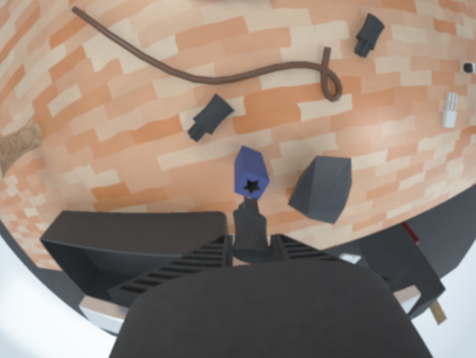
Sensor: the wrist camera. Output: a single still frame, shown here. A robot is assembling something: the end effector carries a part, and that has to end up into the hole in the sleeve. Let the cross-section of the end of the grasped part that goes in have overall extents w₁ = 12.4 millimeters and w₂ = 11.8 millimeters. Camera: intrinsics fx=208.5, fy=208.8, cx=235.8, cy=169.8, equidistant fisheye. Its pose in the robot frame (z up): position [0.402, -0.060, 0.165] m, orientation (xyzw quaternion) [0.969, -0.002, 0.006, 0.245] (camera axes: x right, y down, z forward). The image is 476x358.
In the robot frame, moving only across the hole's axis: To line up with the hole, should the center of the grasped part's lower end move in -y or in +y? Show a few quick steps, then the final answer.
Move right ≈ 3.2 mm, along [0.99, 0.14, 0.00]
Move away from the camera ≈ 3.0 mm, along [0.14, -0.99, 0.00]
y: 3.2 × 0.14 + 3.0 × -0.99 = -2.5 mm
Final answer: -y
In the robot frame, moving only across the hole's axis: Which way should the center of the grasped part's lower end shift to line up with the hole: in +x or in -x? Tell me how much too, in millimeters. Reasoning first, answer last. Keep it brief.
Move right ≈ 3.2 mm, along [0.99, 0.14, 0.00]
Move away from the camera ≈ 3.0 mm, along [0.14, -0.99, 0.00]
x: 3.2 × 0.99 + 3.0 × 0.14 = 3.6 mm
Final answer: +x, 3.6 mm
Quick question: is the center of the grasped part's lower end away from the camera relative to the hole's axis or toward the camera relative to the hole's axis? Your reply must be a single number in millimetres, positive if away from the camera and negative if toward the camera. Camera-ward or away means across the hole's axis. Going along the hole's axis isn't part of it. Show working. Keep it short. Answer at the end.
Tip at (249, 203), hole at (252, 186)
Gap along the axis ≈ 22.0 mm
Pushed straight in, it lands at (246, 183)
Its miss has a component of 3.8 px toward the camera
Scale that way ≈ 1.24 px/mm
Offset = 3.8 / 1.24 = 3.1 mm
Final answer: -3.1
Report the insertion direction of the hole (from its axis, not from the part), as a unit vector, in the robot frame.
[0.00, 0.00, -1.00]
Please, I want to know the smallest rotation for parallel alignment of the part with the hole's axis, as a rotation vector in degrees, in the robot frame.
[-1, 1, 0]
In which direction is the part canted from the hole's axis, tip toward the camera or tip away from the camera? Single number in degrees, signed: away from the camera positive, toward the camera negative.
-1
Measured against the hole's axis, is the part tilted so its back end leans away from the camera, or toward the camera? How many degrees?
Away, 1 degree
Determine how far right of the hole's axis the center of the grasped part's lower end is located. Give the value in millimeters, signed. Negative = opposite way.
-3.2
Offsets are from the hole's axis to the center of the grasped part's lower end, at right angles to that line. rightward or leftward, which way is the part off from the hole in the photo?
leftward
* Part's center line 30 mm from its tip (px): (251, 242)
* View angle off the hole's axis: 33 degrees
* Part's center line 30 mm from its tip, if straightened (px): (252, 241)
